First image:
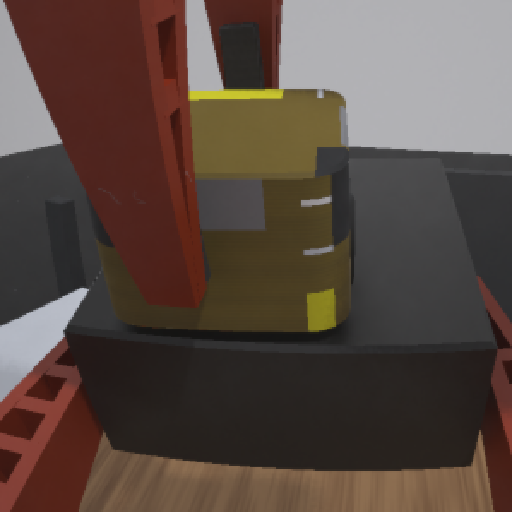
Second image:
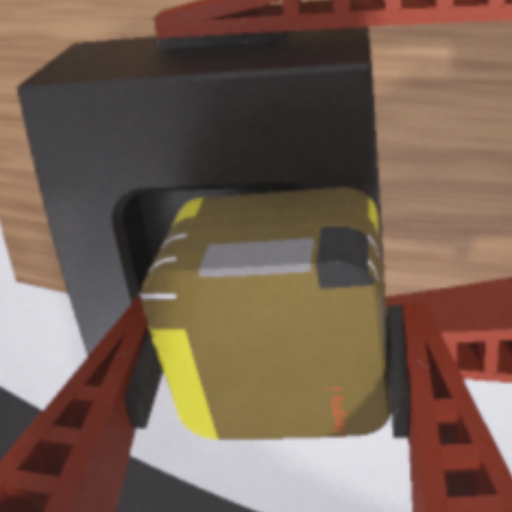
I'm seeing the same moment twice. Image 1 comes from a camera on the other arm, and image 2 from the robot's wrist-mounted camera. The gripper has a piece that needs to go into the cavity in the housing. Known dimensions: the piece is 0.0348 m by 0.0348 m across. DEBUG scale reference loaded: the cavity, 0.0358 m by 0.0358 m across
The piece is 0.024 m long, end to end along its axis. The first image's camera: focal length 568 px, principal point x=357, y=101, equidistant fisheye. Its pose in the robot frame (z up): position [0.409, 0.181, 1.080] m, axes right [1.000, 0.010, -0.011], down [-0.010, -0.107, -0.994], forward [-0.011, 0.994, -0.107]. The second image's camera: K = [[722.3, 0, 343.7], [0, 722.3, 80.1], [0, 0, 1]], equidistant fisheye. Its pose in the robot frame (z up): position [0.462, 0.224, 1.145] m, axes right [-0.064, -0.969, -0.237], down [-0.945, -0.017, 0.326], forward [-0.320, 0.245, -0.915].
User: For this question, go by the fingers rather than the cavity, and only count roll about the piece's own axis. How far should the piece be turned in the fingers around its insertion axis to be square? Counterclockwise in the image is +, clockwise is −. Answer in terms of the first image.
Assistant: -6.3°
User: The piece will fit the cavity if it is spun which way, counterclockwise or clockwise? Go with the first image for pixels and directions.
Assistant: clockwise
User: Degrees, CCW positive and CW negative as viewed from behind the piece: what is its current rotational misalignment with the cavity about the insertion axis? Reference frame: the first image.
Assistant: 2.4°
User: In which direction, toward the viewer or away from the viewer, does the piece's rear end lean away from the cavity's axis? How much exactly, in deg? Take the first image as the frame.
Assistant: away, 1.7°
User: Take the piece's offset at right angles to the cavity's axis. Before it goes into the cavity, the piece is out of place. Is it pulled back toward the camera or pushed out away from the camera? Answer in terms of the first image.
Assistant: Pulled back
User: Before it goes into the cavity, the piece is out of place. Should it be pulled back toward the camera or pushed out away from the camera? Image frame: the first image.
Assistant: Pushed out
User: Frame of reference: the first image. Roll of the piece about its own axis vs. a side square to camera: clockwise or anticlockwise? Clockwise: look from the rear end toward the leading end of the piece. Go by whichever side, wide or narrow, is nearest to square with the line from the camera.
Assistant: clockwise
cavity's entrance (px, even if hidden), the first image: x=245, y=233
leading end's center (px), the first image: x=240, y=263
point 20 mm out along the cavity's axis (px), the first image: x=235, y=129
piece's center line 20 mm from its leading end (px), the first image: x=227, y=148
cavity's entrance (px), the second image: x=225, y=280
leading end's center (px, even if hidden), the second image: x=285, y=277
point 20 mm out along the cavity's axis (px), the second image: x=207, y=348
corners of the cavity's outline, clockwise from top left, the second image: x=113, y=196, x=314, y=188, x=331, y=352, x=152, y=354
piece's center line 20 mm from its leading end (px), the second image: x=271, y=348
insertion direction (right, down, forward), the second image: [0.01, -0.31, 0.95]
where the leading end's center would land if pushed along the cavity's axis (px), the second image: x=286, y=272
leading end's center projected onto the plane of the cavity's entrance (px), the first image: x=241, y=270
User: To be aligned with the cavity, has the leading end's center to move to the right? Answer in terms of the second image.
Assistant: no
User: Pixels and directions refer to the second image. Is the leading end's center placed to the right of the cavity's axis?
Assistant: yes
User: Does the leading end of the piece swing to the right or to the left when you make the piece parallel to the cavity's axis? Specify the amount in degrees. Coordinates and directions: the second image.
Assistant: left, 1.6°
